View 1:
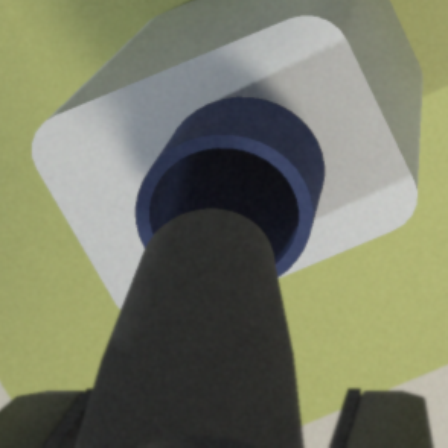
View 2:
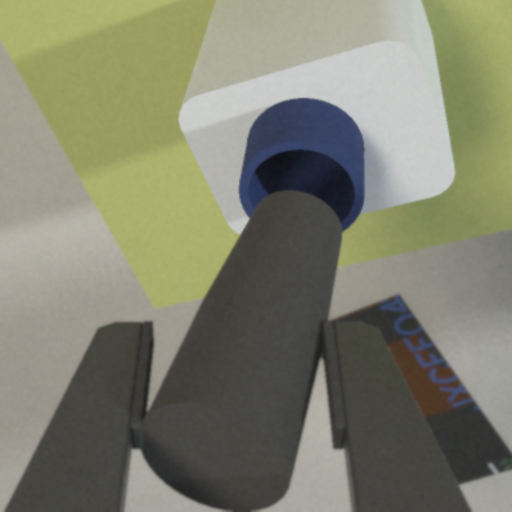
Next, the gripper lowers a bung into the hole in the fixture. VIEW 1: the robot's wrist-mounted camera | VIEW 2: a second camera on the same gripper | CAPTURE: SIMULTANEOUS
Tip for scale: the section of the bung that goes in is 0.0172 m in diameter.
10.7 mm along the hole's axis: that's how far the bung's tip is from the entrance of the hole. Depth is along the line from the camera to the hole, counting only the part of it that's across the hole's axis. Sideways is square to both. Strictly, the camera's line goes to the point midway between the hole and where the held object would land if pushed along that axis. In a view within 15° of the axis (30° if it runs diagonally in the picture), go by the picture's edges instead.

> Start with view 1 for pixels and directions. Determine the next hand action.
Swing the bung's tail end 8° left and 4° to the far side, pivoting on its tip. Move the bung 0.7 mm left and 1.1 mm to the near side. Then push it straight in.
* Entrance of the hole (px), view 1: (224, 215)
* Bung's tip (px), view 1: (207, 268)
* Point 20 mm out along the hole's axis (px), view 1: (185, 301)
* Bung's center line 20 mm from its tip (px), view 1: (199, 368)
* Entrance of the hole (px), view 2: (301, 193)
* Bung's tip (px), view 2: (297, 228)
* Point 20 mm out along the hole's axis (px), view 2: (294, 275)
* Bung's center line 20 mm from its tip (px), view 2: (264, 318)
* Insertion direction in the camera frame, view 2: [0.11, -0.53, 0.84]
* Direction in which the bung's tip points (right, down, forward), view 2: [0.27, -0.51, 0.81]
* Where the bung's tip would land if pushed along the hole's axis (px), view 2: (300, 187)
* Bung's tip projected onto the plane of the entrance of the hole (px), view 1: (226, 225)
